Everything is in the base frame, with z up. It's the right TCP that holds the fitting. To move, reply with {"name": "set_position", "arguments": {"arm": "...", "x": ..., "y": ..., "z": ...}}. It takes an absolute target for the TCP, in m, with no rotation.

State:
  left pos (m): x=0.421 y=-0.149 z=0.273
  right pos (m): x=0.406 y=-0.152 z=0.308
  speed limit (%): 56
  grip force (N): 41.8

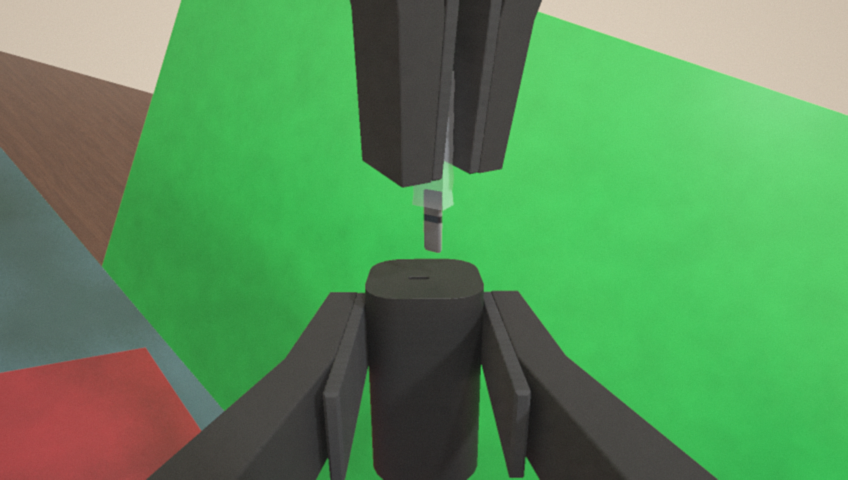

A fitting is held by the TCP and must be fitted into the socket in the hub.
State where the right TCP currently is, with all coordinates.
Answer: x=0.406 y=-0.152 z=0.308
